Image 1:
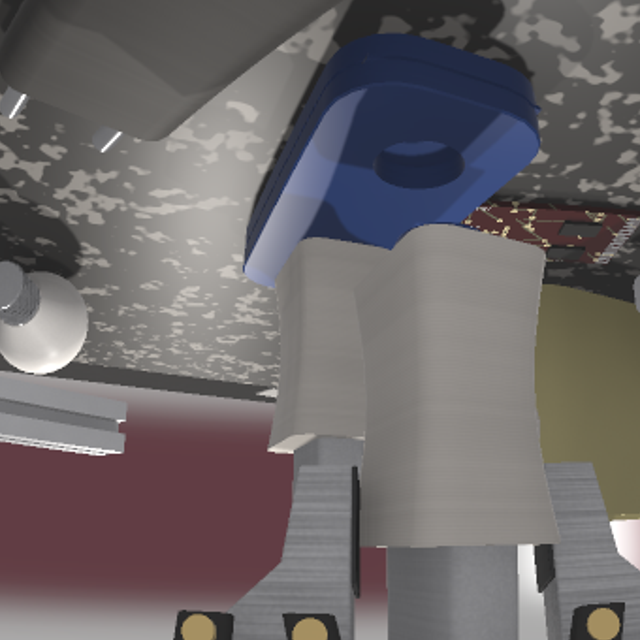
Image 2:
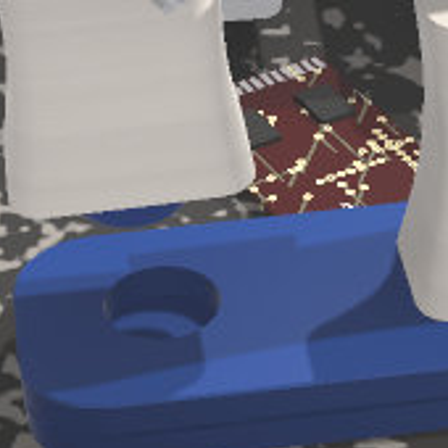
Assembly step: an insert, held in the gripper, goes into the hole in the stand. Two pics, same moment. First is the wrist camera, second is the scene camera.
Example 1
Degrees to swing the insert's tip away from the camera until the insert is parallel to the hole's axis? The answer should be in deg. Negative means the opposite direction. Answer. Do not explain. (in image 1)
-1
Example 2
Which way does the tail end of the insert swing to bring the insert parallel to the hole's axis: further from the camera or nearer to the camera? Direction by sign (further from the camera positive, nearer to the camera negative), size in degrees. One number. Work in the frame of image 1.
1
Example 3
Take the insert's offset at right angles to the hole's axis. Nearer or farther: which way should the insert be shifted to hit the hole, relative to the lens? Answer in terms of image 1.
Farther
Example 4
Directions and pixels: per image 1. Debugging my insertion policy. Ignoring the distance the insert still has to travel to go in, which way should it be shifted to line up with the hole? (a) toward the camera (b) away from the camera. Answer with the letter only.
b
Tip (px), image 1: [443, 244]
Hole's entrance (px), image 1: [419, 166]
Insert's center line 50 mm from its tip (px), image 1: [447, 549]
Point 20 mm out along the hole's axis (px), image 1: [420, 266]
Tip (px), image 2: [131, 192]
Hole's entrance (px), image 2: [162, 302]
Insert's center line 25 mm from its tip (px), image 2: [111, 24]
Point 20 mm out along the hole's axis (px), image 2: [151, 180]
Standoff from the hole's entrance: 16.4 mm
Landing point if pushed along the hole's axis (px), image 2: [141, 291]
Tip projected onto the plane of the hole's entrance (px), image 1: [440, 163]
